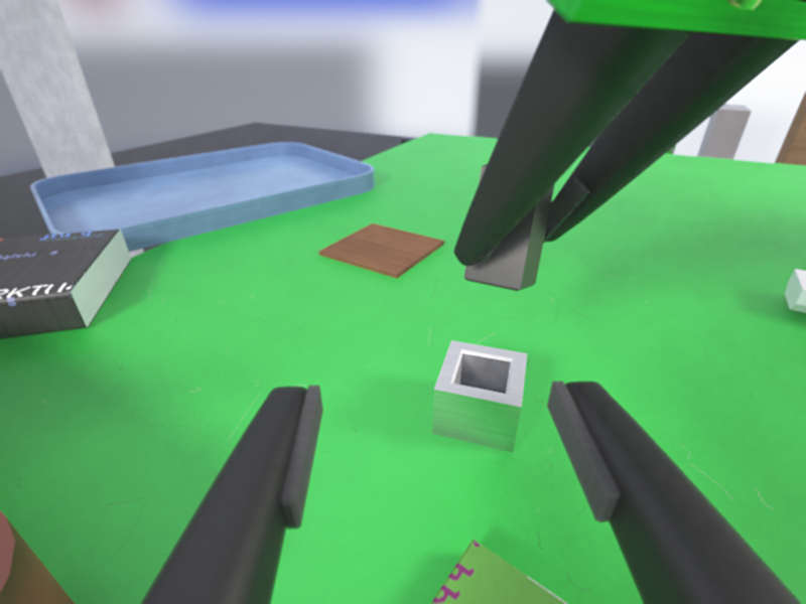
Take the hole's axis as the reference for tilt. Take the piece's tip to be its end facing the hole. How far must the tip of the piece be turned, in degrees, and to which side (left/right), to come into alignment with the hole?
2.9 degrees, right

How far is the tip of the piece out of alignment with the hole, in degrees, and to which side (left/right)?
2.9 degrees, left

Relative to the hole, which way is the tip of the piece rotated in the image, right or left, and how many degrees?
Left, 2.9 degrees

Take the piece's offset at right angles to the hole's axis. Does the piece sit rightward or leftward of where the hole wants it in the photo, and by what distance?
Rightward, 1.8 mm

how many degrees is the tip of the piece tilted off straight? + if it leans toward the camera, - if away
+20.0°

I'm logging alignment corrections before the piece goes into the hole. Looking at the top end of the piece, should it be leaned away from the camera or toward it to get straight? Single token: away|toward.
toward

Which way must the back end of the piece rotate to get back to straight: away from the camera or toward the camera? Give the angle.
Toward the camera, 20.0°
